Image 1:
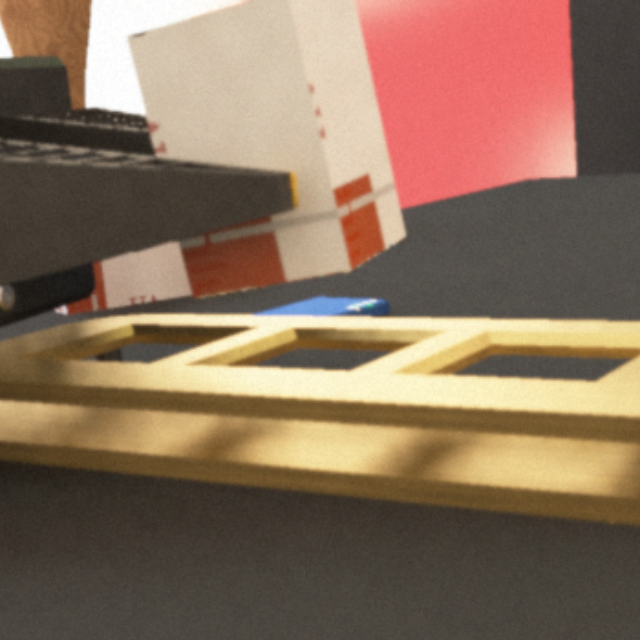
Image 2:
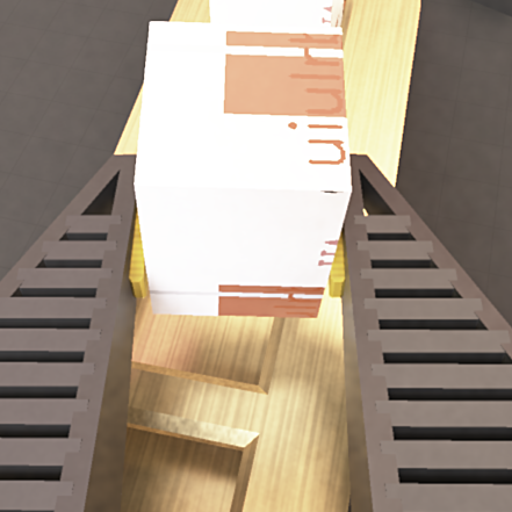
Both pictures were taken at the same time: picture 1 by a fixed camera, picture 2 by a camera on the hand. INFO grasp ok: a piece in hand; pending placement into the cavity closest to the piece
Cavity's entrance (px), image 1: [318, 347]
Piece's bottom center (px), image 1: [302, 266]
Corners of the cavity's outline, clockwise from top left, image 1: [200, 362], [296, 329], [432, 332], [344, 368]
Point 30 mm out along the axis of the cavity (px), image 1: [300, 153]
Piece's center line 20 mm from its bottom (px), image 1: [271, 133]
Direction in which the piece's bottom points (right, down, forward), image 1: [0.23, 0.94, 0.25]
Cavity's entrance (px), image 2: [198, 296]
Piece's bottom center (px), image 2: [236, 243]
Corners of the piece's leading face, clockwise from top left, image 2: [163, 175], [312, 179], [317, 318], [152, 314]
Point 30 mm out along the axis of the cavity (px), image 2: [186, 187]
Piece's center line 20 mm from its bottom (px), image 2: [240, 177]
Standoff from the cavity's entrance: 14 mm
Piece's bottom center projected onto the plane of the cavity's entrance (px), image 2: [238, 289]
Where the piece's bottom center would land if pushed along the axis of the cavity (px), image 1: [311, 356]
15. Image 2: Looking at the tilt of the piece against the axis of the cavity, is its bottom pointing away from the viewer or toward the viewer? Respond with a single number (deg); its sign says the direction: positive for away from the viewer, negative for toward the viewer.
7
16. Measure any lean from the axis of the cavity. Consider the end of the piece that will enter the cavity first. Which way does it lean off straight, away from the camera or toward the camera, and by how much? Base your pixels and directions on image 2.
Away from the camera, 7°
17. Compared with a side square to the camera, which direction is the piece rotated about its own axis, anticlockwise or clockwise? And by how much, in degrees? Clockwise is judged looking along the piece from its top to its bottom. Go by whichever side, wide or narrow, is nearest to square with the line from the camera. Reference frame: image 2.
2° anticlockwise
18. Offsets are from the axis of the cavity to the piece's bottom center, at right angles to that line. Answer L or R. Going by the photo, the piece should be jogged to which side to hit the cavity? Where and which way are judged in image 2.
L
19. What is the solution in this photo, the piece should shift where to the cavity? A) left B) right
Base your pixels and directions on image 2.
A
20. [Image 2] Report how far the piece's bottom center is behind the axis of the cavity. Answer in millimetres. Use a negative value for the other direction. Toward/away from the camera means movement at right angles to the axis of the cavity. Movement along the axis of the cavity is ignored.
1
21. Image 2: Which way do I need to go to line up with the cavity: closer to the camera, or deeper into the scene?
Closer to the camera.
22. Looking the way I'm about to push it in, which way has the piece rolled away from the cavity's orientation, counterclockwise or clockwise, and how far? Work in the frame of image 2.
Counterclockwise, 12°.
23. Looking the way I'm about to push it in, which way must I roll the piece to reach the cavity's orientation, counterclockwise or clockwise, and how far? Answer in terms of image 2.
Clockwise, 12°.
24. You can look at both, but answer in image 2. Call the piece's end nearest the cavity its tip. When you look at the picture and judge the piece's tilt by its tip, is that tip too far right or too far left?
The tip is too far left.
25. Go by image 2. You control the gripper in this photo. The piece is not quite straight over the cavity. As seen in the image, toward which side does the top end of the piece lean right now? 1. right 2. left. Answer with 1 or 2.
1
